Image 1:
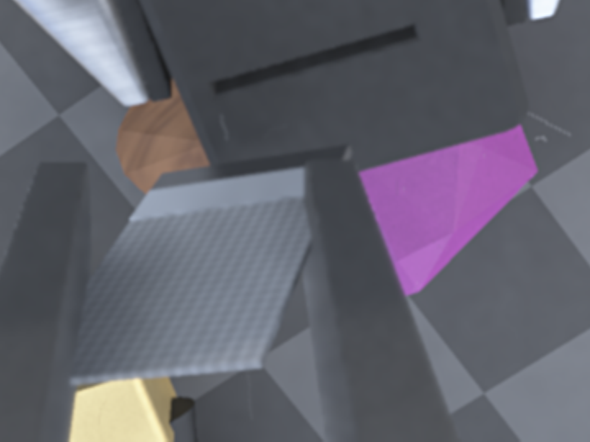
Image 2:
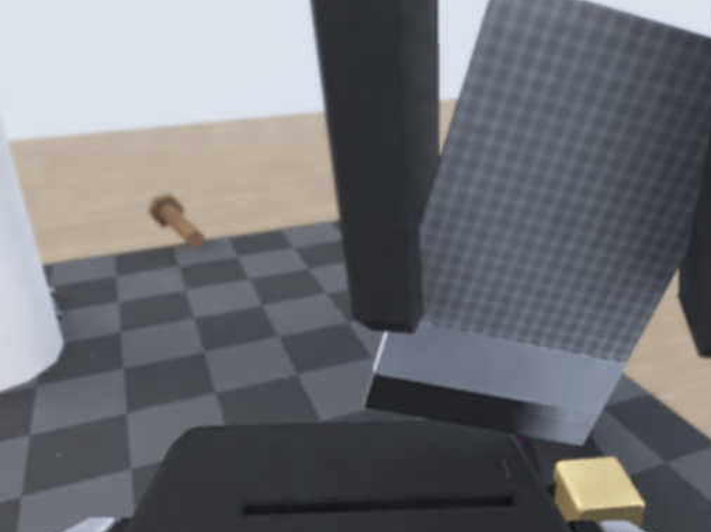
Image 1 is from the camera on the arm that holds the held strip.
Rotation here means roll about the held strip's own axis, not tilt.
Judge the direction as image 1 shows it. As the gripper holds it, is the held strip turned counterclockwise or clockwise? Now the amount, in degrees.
18 degrees counterclockwise

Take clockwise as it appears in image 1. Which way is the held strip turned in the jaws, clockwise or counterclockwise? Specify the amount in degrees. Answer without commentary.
18 degrees counterclockwise

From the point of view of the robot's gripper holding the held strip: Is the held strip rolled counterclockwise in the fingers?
Yes
